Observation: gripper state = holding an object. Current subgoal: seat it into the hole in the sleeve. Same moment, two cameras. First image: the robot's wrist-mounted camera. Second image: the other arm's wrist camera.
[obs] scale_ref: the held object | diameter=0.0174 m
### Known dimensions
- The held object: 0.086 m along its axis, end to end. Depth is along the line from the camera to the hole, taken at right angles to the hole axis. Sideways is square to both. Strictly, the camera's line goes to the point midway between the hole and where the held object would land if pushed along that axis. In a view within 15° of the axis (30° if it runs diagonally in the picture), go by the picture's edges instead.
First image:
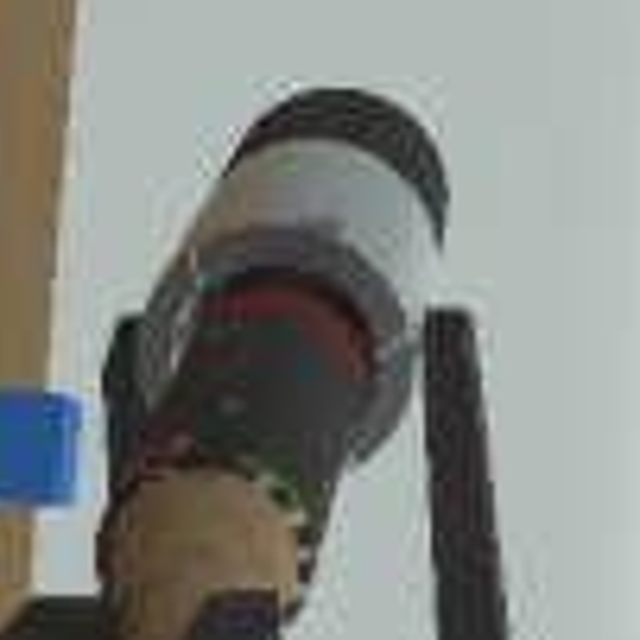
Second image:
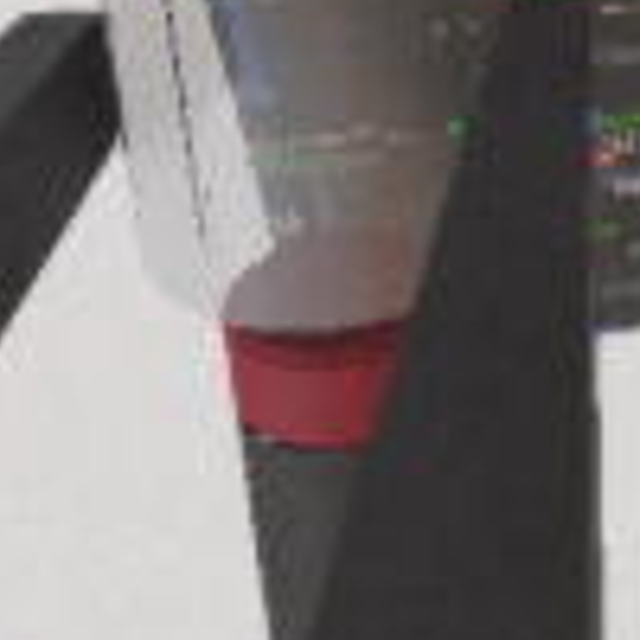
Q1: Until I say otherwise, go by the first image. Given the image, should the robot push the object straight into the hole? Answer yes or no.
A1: No. Move the object 1.2 mm away from the viewer. Then guide it straight in.
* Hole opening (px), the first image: [275, 360]
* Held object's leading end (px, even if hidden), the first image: [274, 371]
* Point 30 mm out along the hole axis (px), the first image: [239, 455]
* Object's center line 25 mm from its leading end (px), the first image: [244, 453]
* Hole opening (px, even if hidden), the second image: [337, 213]
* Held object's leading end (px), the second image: [338, 288]
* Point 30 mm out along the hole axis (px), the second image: [377, 532]
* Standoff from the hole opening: 7.3 mm
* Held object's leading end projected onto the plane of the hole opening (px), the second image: [328, 206]
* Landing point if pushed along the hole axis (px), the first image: [283, 350]
